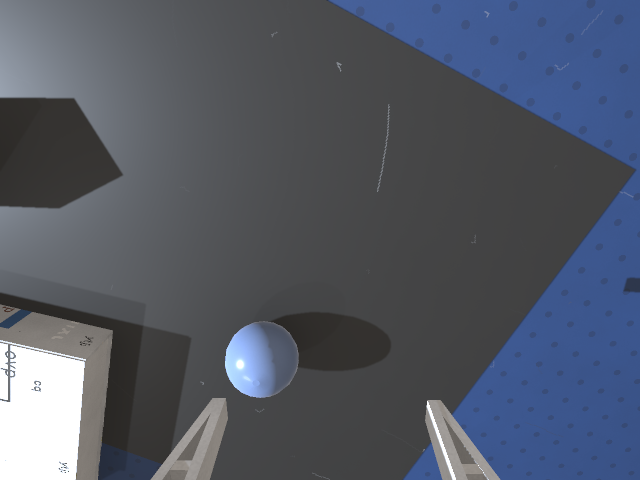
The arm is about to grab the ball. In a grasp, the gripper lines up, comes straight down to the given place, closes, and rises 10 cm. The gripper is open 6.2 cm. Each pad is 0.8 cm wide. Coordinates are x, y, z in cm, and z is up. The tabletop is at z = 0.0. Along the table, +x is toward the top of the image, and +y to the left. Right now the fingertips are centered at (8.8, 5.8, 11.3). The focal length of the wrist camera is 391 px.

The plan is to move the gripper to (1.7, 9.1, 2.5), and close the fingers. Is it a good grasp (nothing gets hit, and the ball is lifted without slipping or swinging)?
No.

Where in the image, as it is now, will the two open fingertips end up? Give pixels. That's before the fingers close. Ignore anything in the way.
(218, 394) and (323, 395)

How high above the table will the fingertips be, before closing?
2.5 cm

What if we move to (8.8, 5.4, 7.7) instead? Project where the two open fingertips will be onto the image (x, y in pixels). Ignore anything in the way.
(260, 341) and (415, 342)

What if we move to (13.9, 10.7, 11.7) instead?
(25, 258) and (260, 259)

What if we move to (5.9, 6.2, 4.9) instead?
(256, 358) and (382, 359)

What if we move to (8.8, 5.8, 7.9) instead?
(247, 344) and (405, 345)

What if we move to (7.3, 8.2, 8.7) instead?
(187, 388) and (346, 390)

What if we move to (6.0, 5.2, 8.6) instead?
(264, 414) and (419, 415)

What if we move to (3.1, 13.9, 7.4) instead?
(82, 442) and (217, 443)
